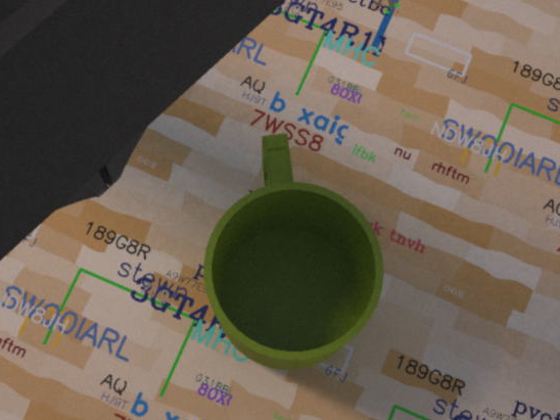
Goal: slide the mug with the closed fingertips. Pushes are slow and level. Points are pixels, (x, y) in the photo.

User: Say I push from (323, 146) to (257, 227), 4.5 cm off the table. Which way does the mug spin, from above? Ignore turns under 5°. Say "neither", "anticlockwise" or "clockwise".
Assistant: anticlockwise
